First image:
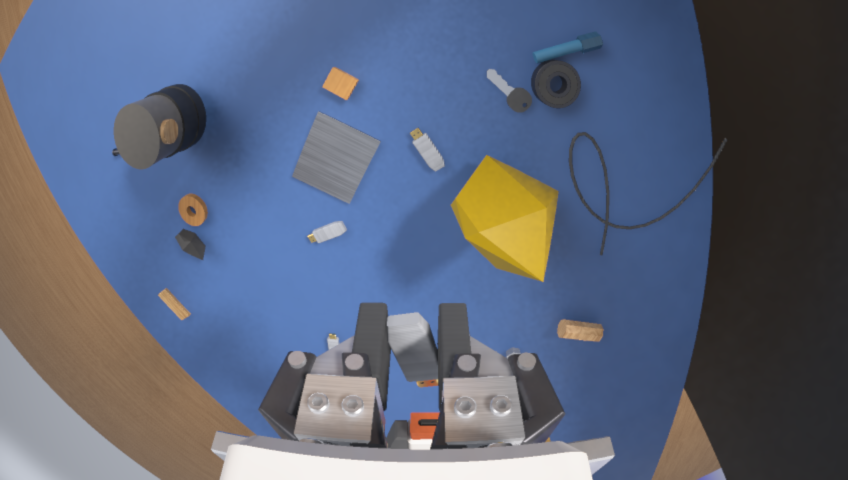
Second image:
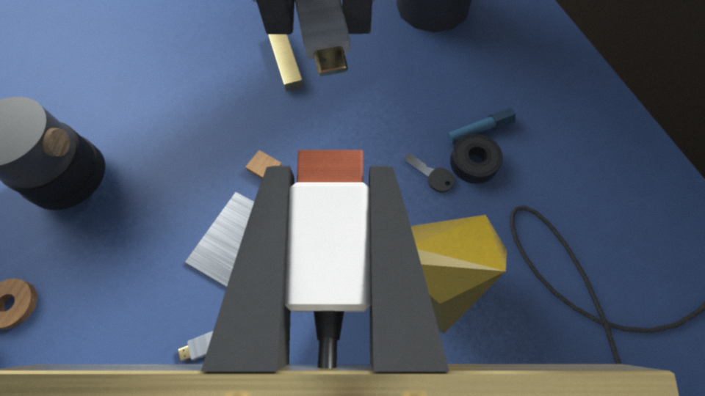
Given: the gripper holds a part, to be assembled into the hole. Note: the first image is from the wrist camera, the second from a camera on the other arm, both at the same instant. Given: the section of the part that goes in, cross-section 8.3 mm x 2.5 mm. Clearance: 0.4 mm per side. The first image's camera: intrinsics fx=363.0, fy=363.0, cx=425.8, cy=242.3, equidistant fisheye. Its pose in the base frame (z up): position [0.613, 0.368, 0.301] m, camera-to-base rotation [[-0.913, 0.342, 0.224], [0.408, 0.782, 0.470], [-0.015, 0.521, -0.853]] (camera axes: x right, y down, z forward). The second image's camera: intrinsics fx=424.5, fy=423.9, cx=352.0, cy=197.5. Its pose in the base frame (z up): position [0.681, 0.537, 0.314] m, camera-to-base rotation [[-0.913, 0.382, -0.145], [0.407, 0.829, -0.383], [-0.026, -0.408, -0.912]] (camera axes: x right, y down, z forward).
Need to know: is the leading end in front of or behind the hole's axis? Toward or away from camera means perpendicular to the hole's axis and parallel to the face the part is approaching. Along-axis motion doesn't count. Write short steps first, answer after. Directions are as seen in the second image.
The second image: leading end at (333, 72), hole at (331, 157)
The first image: leading end at (429, 383), hole at (429, 422)
Let g be the gap along the axis, d the offset away from the second image's camera, and s the offset to the right in the second image
s ≈ 0.2 mm
In the second image it looks 22.9 mm out along the axis: 0.93 g - 0.38 d = 22.9
In the first image it looks 13.9 mm out along the axis: 0.39 g + 0.92 d + 0.08 s = 13.9
Solving: g = 26.2 mm, d = 4.0 mm
=> Behind
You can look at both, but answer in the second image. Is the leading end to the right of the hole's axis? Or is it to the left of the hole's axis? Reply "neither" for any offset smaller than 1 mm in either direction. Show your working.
Leading end at (333, 72), hole at (331, 157)
Gap along the axis ≈ 26.4 mm
Pushed straight in, it lands at (331, 163)
Its miss has a component of 0.7 px to the right
Scale that way ≈ 4.07 px/mm
Offset = 0.7 / 4.07 = 0.2 mm
=> neither
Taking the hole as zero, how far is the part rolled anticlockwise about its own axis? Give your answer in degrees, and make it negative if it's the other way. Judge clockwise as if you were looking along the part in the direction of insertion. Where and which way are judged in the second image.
-1
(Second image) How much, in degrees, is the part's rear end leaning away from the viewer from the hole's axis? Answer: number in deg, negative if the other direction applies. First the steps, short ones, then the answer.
Leading end at (333, 72)
20 mm back along its center line: (319, 12)
If it were straight, that would be at (334, 10)
The difference has a component of 0.9 px away from the viewer
At about 2.51 px/mm, that's 0.9 / 2.51 = 0.4 mm
Its rear end leans asin(0.4 / 20) = 1° that way, so its leading end points toward the viewer
=> 1
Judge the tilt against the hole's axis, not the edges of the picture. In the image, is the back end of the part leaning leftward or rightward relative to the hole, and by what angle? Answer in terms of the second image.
Leftward, 12°
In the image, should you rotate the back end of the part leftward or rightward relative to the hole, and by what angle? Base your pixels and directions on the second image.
Rightward, 12°
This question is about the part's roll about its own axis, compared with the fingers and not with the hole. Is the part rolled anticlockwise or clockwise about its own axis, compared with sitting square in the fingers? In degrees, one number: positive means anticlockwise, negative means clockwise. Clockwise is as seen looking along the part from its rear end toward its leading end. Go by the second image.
0
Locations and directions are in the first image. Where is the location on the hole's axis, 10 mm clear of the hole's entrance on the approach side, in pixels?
(429, 412)
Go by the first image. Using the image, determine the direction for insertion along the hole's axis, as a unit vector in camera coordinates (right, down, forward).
[0.00, 0.78, 0.63]
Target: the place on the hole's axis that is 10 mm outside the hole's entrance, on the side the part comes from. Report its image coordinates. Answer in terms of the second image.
(331, 120)
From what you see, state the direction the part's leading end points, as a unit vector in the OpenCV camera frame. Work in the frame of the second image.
[0.20, 0.94, -0.29]
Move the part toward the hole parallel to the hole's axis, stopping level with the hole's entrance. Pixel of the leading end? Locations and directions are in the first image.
(428, 414)
